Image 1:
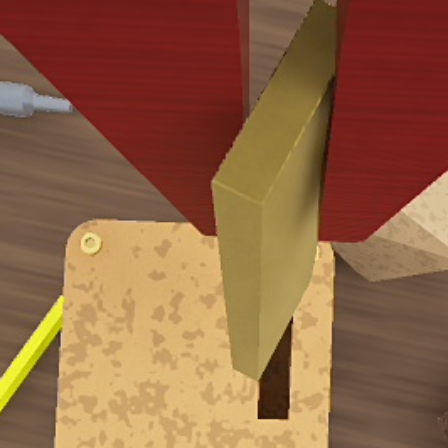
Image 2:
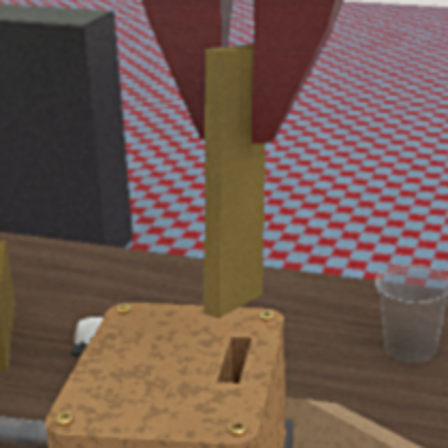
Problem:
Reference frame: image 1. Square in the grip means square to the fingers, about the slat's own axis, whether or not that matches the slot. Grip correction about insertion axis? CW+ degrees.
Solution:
-24.6°
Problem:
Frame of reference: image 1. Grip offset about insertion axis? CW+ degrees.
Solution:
+24.6°
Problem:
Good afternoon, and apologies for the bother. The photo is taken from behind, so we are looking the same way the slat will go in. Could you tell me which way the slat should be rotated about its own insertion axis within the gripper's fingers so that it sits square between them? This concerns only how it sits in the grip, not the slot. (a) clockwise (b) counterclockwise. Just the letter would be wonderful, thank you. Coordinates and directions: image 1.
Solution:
b
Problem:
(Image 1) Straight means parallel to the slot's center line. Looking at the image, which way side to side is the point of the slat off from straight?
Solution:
Left
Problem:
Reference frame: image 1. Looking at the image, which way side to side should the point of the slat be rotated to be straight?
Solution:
Right
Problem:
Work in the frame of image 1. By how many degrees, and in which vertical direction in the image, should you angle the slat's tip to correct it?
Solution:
9.1° up
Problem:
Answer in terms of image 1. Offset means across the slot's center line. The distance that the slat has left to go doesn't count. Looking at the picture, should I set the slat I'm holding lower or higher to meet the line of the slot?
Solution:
lower
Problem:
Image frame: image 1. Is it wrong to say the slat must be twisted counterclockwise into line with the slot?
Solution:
No
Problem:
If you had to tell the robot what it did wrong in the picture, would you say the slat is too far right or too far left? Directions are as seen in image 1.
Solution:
I'd say it's too far left.
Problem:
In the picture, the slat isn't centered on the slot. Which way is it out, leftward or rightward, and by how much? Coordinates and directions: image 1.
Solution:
Leftward, 0.6 mm
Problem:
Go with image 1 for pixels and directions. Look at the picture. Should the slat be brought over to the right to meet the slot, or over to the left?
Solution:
right
